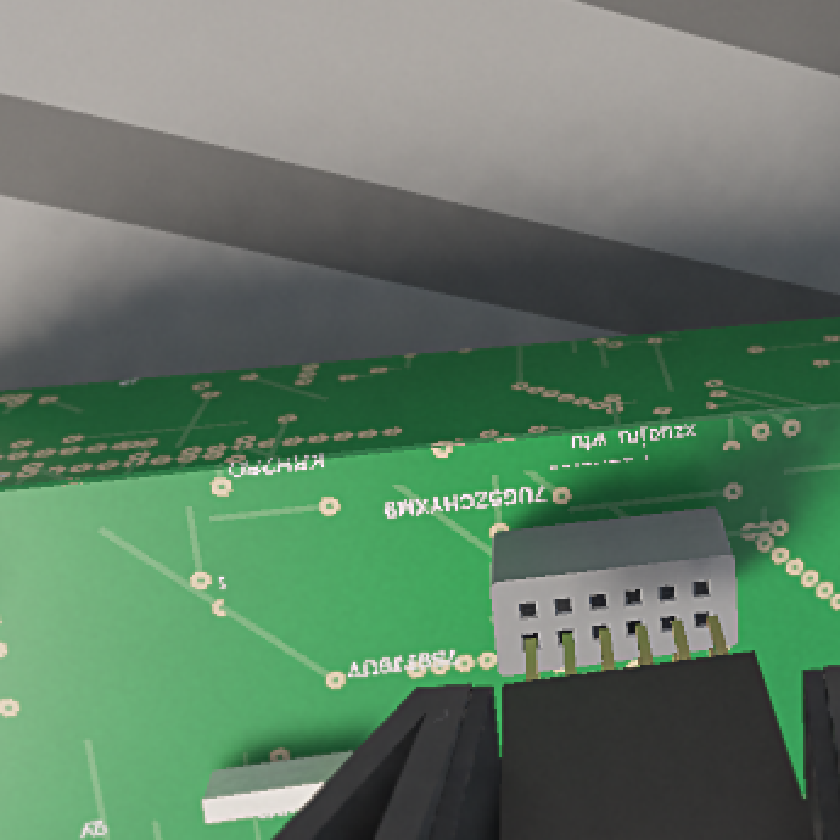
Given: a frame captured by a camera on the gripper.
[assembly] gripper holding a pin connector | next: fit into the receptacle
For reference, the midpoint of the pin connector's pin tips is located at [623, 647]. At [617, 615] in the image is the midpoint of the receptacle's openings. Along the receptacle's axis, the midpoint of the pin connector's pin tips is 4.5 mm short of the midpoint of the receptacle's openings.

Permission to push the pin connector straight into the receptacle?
Yes. It's lined up and straight, so guide it straight in.
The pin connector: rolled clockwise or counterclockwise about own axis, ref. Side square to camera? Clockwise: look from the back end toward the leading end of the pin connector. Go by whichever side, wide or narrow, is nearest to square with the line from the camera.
clockwise
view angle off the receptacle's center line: 31°
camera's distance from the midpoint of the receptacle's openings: 9.8 cm
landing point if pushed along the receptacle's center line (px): [618, 614]
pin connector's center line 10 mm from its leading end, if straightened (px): [637, 734]
